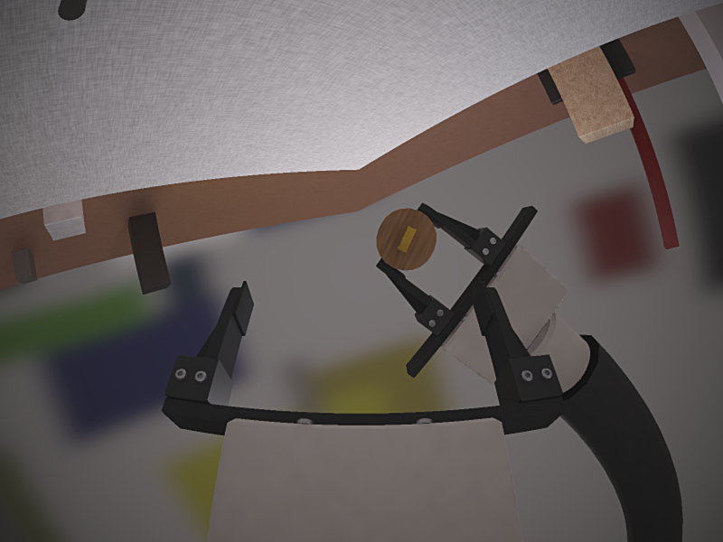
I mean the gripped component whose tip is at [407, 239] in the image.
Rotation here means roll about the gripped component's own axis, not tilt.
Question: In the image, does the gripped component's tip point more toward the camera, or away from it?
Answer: Toward
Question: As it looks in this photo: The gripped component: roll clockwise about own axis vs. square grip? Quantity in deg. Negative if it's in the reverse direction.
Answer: -12
